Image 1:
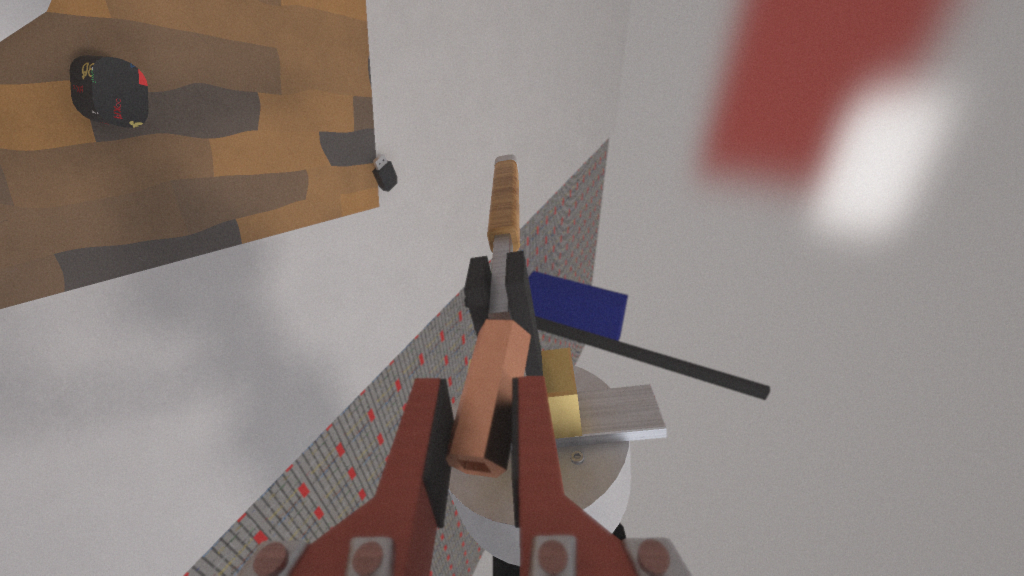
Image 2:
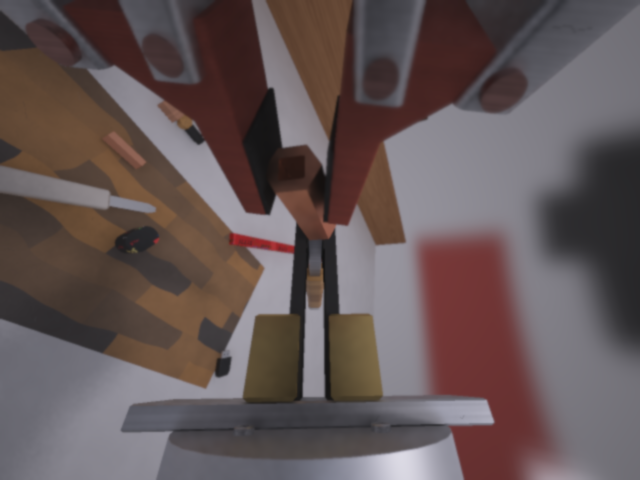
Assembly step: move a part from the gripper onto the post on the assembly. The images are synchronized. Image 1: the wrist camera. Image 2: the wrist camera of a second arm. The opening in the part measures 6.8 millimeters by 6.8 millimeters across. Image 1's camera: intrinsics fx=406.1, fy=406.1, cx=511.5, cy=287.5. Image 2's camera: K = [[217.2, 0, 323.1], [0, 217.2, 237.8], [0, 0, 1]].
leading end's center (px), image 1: [504, 333]
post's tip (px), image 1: [500, 320]
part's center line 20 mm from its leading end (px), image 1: [489, 398]
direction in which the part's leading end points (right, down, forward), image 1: [0.18, -0.75, 0.64]
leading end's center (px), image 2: [319, 224]
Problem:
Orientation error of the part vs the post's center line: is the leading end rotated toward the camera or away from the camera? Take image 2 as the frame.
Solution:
away
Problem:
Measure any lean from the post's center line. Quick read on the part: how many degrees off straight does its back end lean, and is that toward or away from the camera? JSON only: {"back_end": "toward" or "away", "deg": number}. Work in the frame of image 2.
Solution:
{"back_end": "toward", "deg": 11.1}
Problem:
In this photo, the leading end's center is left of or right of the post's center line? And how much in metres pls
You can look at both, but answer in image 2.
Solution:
0.001 m right
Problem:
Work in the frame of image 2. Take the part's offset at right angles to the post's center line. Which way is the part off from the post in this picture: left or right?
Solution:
right
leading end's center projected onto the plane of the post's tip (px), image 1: [504, 320]
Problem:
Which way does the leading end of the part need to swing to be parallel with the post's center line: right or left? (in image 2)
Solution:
left
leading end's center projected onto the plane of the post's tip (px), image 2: [318, 231]
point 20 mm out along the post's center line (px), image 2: [315, 201]
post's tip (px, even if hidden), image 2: [315, 231]
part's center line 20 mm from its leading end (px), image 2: [307, 200]
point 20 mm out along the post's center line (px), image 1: [498, 372]
